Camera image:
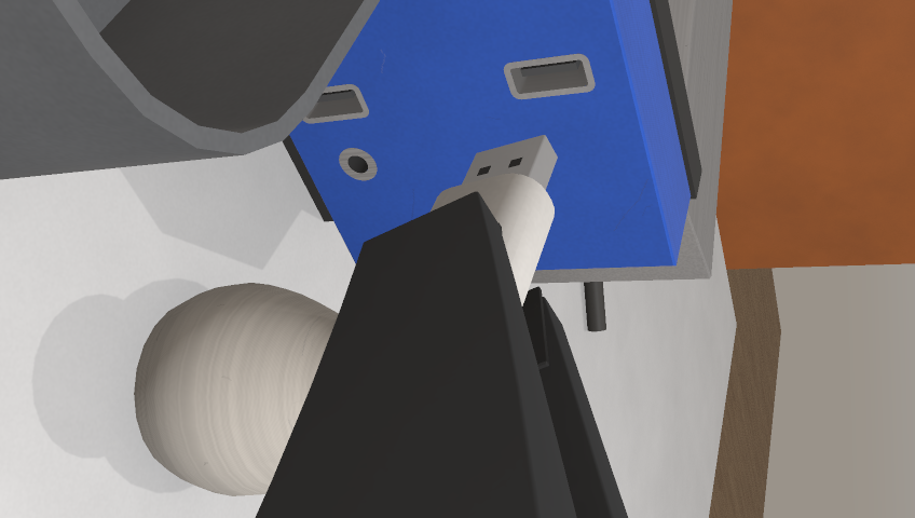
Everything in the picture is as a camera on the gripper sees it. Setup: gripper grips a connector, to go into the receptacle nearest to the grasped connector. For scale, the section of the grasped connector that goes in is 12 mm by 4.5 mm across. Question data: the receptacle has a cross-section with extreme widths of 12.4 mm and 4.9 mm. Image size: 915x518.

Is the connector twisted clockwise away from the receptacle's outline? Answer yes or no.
No
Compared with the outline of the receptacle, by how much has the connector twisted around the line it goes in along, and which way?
Anticlockwise, 11°.
